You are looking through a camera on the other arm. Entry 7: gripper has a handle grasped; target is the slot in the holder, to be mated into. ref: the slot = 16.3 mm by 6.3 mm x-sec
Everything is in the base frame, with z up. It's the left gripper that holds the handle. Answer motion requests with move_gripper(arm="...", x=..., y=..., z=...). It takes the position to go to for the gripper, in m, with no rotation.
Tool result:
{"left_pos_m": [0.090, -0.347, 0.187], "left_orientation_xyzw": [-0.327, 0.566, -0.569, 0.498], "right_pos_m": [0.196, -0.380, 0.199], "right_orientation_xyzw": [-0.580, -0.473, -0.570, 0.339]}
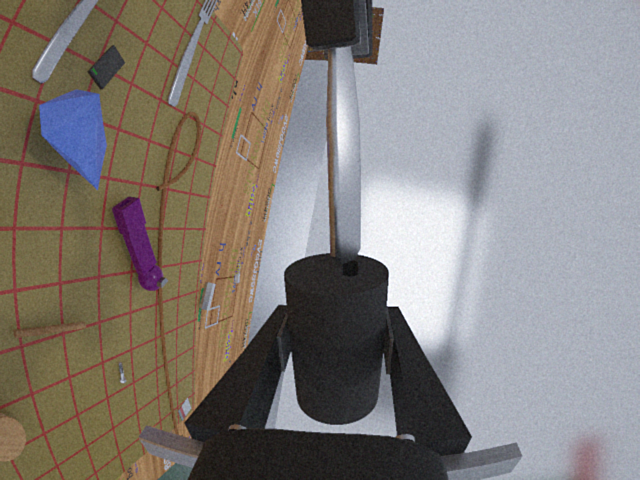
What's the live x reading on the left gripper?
0.090 m
